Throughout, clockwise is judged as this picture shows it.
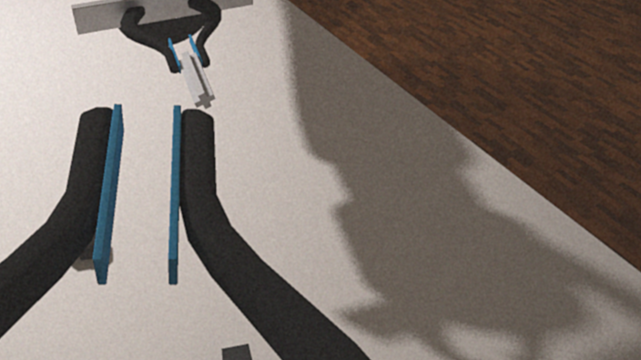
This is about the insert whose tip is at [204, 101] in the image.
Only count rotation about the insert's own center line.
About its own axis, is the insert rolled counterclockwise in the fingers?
Yes
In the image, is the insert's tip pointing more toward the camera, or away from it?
Toward
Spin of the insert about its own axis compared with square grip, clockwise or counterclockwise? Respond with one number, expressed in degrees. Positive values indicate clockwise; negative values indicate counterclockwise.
-20
